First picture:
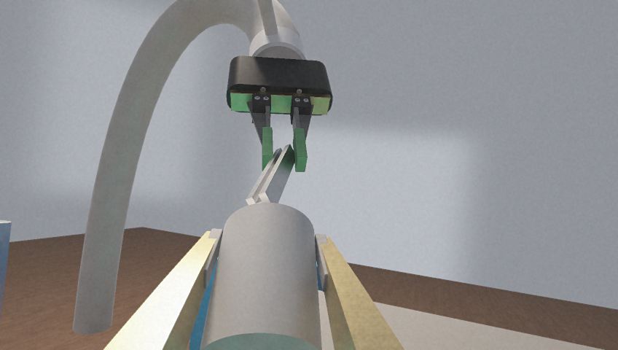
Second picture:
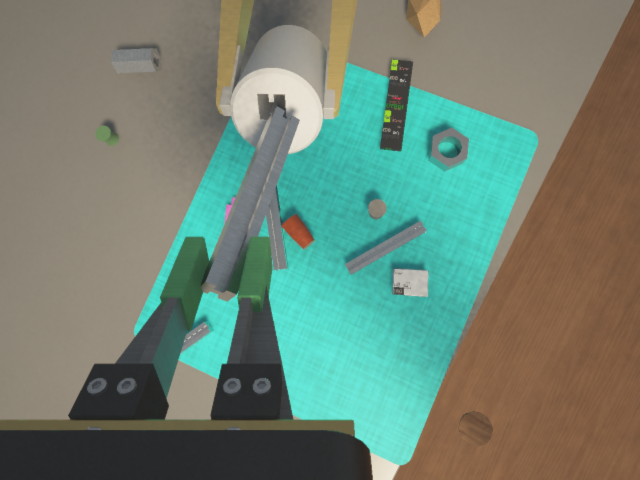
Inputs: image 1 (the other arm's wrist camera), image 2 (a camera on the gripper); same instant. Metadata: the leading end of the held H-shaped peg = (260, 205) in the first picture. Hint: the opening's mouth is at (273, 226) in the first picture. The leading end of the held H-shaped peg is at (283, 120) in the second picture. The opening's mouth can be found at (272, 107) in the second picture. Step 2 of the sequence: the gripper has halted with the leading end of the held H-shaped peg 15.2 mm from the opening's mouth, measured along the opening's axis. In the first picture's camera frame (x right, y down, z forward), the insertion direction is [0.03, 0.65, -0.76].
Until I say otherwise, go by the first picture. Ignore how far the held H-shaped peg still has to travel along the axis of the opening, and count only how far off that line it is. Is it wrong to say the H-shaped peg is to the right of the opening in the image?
Yes

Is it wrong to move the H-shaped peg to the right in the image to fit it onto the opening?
No

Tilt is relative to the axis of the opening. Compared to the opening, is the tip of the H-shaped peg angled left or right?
Left.

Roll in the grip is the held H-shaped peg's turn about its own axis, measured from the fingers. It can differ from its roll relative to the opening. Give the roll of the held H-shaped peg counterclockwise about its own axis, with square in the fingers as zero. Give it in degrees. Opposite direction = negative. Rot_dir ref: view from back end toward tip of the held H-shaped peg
-29

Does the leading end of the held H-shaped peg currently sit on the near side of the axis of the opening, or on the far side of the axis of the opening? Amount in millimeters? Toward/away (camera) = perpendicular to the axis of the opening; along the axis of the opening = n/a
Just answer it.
near side, 0.7 mm

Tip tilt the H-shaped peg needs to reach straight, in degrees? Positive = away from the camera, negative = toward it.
+17°

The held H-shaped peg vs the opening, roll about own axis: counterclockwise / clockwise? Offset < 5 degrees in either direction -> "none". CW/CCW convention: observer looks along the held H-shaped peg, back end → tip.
clockwise
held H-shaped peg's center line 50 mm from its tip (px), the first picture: (276, 173)
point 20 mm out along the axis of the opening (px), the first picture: (274, 201)
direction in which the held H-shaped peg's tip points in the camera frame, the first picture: [-0.11, 0.38, -0.92]
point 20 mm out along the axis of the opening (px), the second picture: (265, 126)
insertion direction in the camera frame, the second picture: [0.07, -0.69, 0.72]
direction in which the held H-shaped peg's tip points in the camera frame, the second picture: [0.23, -0.85, 0.48]
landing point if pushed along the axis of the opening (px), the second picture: (287, 106)
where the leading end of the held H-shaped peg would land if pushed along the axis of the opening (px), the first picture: (258, 224)

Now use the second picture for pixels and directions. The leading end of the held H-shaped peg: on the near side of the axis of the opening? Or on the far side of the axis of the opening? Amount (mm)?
near side, 3.4 mm

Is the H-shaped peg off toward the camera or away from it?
toward

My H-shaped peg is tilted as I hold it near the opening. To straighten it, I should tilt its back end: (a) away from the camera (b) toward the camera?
b

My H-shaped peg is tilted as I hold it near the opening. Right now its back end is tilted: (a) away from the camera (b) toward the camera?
a

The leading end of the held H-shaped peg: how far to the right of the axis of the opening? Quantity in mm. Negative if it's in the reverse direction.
7.4

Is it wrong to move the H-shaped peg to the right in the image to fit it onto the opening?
Yes

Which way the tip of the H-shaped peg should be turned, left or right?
It should be turned to the left.

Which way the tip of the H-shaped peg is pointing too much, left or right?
It points too much to the right.
